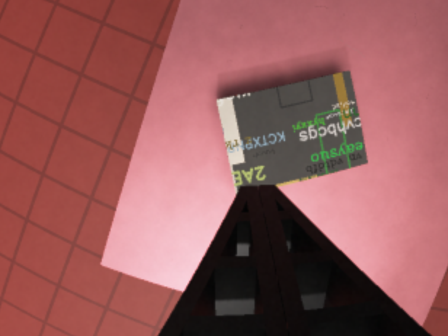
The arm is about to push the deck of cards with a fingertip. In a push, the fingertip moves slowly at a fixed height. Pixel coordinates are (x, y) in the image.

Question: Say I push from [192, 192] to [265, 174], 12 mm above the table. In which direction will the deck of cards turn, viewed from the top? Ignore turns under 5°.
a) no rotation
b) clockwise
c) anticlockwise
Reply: c
